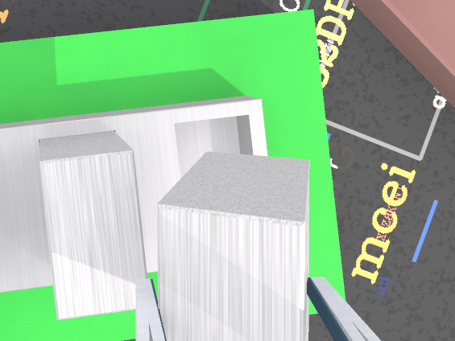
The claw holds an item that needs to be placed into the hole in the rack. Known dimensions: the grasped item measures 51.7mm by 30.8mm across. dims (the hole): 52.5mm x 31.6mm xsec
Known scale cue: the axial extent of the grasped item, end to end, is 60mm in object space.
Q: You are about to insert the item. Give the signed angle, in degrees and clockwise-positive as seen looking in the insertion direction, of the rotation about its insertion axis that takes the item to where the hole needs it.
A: -6°
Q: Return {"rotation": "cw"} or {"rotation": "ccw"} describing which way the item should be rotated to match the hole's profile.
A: {"rotation": "ccw"}
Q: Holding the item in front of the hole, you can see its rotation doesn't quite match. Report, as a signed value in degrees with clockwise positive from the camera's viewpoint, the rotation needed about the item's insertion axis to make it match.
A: -6 degrees
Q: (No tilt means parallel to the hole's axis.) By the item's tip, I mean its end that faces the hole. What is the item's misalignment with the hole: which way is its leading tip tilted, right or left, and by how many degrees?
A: Right, 28 degrees
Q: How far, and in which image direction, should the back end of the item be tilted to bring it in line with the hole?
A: 28° to the right
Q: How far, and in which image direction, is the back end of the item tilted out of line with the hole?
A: 28° to the left
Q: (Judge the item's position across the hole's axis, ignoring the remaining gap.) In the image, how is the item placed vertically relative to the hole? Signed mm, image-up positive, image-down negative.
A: -5.3 mm
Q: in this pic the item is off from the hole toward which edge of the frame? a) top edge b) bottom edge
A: b
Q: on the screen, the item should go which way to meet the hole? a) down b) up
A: b
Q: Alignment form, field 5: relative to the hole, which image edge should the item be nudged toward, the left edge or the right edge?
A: Right edge
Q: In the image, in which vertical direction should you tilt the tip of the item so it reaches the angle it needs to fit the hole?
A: Down
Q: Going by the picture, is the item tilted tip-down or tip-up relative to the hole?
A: tip-up
